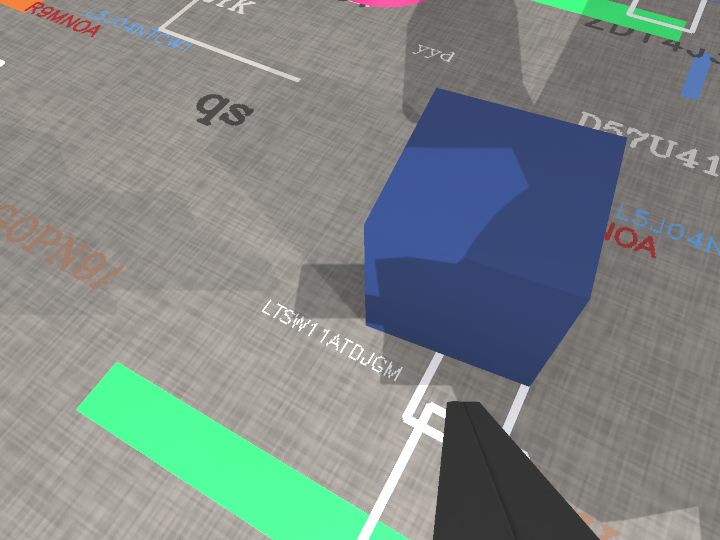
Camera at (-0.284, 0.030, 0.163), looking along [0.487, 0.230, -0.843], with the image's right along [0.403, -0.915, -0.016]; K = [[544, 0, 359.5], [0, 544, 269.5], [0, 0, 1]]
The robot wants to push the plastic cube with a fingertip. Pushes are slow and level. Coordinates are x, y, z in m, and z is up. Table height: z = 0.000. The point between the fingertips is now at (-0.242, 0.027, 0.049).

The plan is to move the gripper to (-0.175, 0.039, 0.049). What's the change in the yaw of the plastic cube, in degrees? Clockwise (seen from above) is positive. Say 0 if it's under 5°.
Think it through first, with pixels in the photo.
The push goes from (461, 414) to (496, 179).
In the photo, it goes mostly up.
The center of mass is at (483, 240). Projected to the push's height, it's at (497, 195).
The push's line passes through the center of mass.
Pushing up, through the center of mass, slides it with almost no turn.
Answer: 0

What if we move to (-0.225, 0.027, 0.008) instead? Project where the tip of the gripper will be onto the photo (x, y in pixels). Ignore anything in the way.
(460, 404)

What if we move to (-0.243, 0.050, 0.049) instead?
(361, 376)

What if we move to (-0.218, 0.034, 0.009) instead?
(444, 373)

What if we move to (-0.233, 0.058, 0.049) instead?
(346, 326)

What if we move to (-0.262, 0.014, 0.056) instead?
(500, 527)
